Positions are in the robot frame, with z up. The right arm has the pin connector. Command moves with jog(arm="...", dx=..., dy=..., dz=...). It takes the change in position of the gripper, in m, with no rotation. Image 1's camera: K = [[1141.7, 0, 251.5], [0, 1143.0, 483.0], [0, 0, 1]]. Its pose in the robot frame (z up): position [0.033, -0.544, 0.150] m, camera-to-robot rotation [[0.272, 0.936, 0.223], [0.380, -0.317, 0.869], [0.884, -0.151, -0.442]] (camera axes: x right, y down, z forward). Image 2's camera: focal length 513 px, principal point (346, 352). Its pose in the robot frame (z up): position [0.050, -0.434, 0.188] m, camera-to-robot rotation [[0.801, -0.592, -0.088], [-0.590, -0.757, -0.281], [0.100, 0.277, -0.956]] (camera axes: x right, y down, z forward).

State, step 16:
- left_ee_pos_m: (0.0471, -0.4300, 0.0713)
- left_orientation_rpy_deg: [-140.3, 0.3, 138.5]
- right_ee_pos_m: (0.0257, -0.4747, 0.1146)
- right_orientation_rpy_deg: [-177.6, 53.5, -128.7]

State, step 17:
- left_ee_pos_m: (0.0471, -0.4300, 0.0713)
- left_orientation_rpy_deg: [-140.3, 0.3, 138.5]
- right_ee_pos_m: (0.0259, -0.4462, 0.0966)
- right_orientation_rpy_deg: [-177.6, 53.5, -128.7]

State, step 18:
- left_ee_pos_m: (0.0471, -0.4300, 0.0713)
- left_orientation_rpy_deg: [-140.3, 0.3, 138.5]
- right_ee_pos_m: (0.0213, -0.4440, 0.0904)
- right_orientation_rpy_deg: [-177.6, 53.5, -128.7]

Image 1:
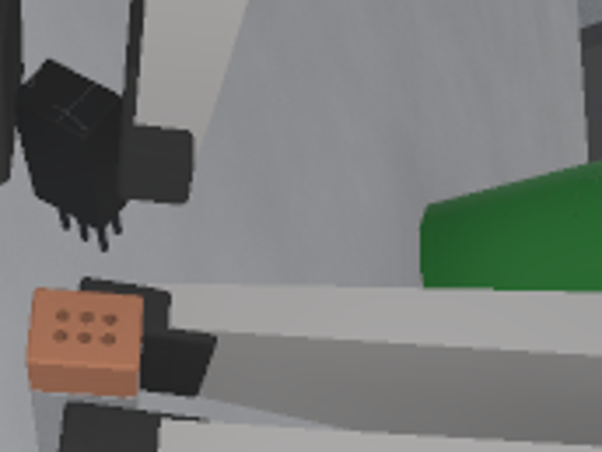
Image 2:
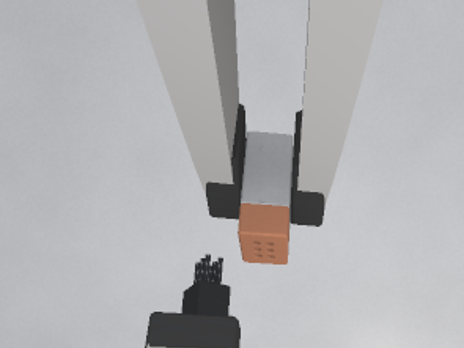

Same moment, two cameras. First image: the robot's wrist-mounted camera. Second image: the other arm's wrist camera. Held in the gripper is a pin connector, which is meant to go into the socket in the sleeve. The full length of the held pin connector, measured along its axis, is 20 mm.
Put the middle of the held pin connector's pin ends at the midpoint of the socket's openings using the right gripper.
jog(arm="right", dx=0.0097, dy=-0.0049, dz=-0.0014)
